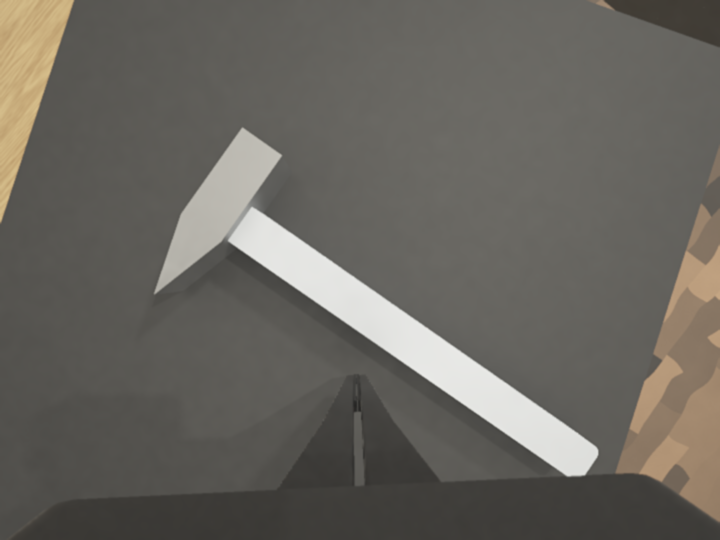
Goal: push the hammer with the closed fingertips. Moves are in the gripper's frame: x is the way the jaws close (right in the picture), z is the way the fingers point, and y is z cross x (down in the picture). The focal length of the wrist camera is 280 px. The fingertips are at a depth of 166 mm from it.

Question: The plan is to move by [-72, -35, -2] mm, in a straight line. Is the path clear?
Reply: Yes

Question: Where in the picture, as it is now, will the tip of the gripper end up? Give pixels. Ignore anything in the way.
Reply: [231, 325]
